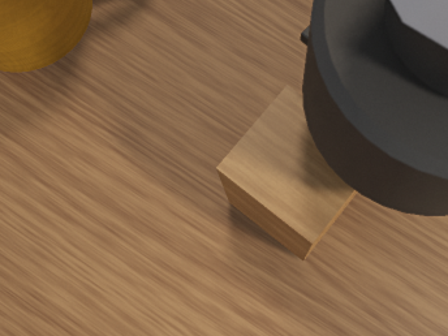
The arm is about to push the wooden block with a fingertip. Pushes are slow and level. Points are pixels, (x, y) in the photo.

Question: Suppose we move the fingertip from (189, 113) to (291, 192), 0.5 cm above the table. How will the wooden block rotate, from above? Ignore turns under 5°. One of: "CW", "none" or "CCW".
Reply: none
